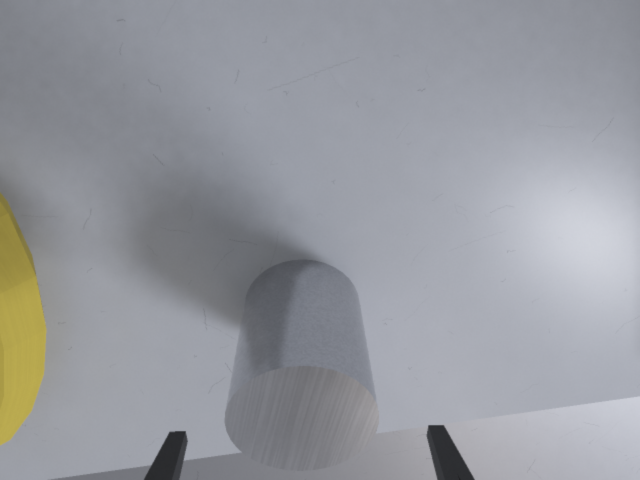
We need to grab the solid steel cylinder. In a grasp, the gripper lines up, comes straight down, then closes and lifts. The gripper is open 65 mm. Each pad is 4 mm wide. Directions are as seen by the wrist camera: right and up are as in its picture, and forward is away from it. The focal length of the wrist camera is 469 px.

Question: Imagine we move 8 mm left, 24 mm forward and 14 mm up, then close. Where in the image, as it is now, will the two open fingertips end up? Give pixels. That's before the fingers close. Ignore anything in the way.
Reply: (183, 360) and (386, 357)

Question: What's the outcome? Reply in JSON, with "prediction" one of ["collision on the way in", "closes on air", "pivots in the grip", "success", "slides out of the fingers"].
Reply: {"prediction": "success"}
